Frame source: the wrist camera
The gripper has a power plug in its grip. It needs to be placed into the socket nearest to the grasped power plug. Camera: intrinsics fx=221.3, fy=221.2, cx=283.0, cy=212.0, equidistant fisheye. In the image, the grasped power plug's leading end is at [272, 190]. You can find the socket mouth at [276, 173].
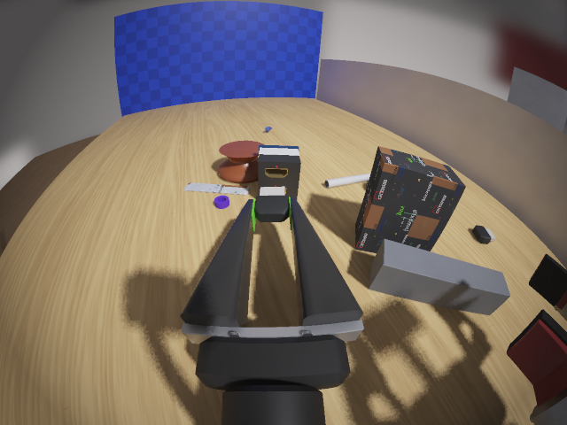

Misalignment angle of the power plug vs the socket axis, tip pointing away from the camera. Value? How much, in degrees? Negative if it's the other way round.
-4.1
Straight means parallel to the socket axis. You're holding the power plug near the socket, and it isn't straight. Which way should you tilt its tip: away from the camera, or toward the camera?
away
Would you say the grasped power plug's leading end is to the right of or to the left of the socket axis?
Left
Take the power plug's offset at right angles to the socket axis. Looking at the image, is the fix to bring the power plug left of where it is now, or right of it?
The fix is to bring it right.
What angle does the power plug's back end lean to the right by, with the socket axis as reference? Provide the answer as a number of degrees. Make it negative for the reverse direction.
-1.2
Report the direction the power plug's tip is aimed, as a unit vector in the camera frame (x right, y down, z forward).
[-0.02, -0.67, 0.75]
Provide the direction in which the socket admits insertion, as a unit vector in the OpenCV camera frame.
[-0.04, -0.61, 0.79]
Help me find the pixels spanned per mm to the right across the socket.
0.9
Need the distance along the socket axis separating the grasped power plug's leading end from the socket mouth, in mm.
40.3 mm
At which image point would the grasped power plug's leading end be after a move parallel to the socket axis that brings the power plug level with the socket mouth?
[272, 170]
